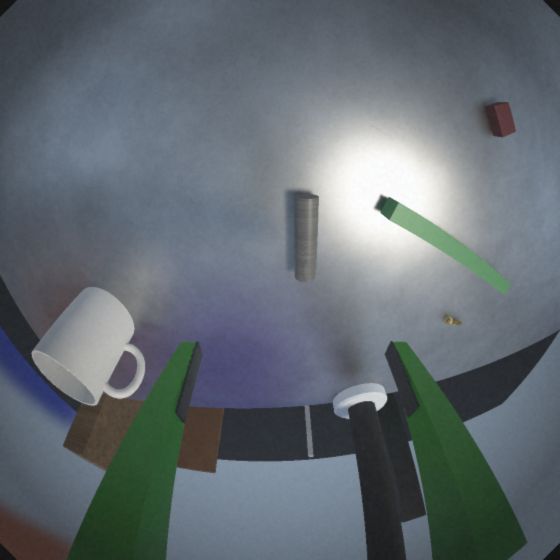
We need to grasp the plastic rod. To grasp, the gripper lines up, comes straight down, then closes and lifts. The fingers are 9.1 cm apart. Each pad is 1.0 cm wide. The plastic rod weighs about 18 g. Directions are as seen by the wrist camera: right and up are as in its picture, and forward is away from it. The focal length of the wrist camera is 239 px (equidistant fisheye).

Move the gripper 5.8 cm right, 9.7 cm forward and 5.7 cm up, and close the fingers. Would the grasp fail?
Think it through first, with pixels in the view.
Open fingertips: (304, 251) and (398, 255)
Their height above the table: 0.5 cm
Way in: a finger hits the plastic rod at (305, 253).
Answer: Yes
